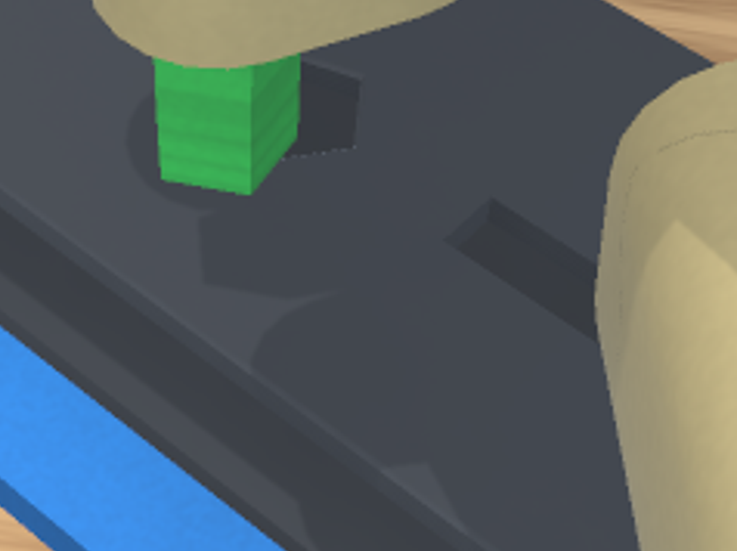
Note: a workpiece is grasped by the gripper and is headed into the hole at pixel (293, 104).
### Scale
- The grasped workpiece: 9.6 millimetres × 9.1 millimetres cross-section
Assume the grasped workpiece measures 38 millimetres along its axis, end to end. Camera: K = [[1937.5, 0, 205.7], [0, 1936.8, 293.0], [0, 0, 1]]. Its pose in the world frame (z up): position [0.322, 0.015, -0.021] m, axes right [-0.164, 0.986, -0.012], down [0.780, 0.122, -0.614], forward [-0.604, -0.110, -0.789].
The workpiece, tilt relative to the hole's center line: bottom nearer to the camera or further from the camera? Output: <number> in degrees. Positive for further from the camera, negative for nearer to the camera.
0

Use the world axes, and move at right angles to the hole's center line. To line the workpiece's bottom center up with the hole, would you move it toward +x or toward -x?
-x

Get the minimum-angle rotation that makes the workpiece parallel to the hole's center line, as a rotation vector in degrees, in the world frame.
[0, 0, 0]

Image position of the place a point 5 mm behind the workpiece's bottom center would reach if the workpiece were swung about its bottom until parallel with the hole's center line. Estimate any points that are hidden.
[220, 96]

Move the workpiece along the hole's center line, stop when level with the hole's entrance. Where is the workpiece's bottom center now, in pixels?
[221, 254]

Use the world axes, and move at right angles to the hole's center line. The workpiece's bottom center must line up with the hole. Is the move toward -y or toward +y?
+y

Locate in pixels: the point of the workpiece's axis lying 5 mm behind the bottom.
[220, 96]

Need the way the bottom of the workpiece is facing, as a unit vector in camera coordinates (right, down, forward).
[0.01, 0.61, 0.79]

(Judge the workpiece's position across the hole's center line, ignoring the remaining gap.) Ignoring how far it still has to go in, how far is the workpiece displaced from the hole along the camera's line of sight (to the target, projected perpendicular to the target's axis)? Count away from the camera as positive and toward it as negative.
-14.4 mm

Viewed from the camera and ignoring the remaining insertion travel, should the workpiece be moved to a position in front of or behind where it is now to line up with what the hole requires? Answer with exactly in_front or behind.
behind

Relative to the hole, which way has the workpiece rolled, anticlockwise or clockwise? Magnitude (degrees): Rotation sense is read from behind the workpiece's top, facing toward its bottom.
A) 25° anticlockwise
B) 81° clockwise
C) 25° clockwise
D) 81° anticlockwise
C

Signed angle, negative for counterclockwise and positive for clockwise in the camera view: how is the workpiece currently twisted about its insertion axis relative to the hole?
25°

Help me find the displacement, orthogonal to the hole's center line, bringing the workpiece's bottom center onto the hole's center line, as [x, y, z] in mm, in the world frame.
[-15.0, 3.0, 0.0]

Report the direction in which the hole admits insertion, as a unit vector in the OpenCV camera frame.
[0.01, 0.61, 0.79]

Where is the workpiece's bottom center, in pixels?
[220, 149]

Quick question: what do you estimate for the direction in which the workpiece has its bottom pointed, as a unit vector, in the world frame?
[0.00, 0.00, -1.00]
